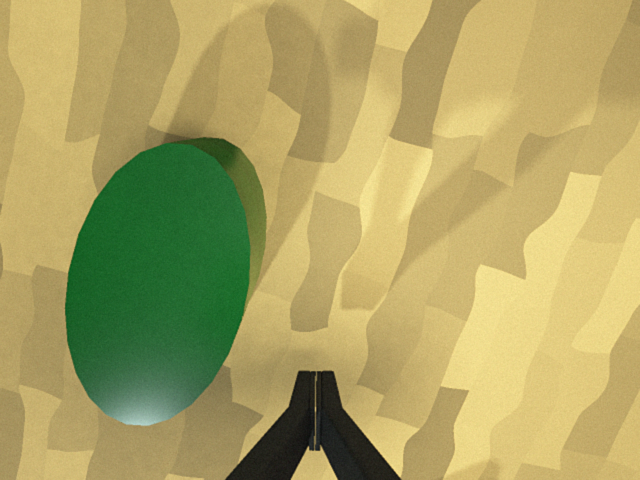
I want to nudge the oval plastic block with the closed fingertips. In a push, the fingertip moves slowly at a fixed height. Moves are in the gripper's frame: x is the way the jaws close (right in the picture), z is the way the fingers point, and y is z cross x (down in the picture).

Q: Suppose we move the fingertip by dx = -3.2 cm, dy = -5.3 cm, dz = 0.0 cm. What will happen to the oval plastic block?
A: It slides, and turns counterclockwise by about 30° (seen from above).
